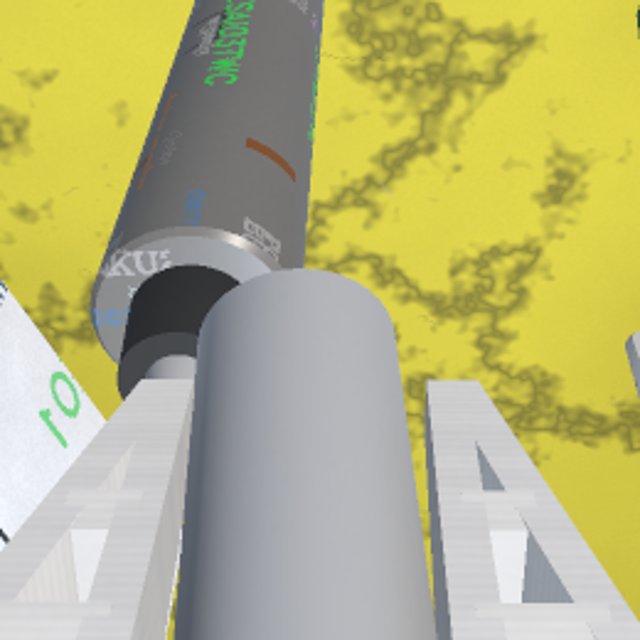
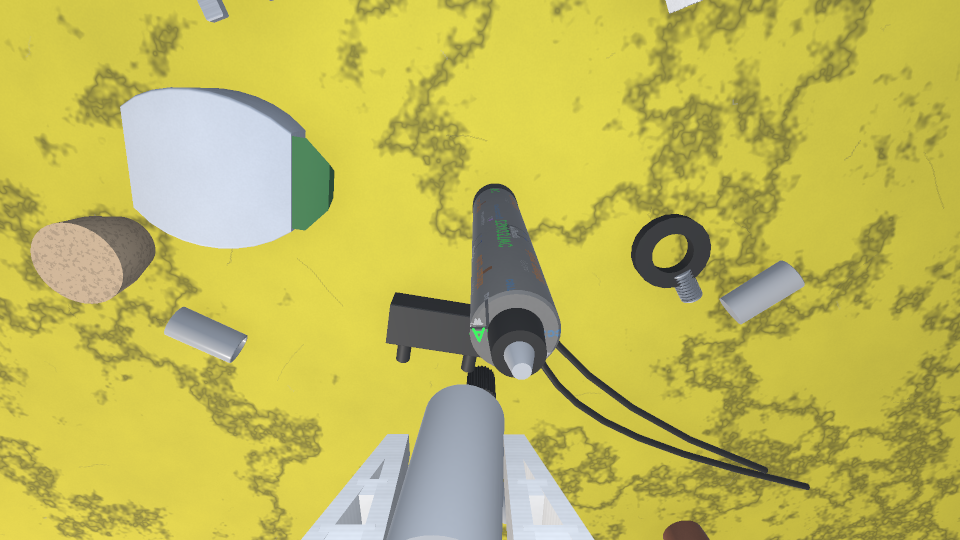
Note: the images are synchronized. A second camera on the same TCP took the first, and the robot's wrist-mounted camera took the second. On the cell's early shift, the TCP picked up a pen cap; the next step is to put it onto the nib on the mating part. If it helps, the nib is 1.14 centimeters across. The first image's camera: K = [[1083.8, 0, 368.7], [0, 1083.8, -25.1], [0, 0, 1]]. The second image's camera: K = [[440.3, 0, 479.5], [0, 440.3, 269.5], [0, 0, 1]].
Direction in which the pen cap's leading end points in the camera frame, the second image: [0.07, -0.31, 0.95]
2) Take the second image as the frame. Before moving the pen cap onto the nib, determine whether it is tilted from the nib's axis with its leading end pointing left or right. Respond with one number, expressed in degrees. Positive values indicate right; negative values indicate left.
4
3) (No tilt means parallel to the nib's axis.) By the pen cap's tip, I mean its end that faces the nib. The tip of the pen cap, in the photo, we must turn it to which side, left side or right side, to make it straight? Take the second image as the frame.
left
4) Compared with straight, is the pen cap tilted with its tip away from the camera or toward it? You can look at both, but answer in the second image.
It's tilted with its tip away from the camera.
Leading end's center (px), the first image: (297, 342)
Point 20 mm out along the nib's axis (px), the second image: (536, 461)
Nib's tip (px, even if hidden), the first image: (169, 432)
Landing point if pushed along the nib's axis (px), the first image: (297, 334)
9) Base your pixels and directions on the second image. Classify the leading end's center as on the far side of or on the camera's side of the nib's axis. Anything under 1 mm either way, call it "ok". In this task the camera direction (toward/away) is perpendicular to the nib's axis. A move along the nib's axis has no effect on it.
Far side
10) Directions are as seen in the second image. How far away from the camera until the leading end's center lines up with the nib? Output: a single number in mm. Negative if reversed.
-9
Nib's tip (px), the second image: (521, 371)
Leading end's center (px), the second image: (464, 418)
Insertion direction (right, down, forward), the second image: [-0.01, -0.37, 0.93]
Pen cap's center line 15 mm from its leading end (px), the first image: (302, 526)
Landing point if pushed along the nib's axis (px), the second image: (464, 414)
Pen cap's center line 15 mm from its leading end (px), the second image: (454, 482)
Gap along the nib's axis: 1 mm
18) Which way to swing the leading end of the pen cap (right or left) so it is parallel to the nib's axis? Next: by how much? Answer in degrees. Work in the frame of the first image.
5 deg right
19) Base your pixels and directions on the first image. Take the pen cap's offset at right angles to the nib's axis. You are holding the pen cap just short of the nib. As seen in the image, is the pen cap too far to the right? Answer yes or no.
Yes
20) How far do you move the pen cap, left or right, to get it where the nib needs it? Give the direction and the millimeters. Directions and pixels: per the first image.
8 mm left
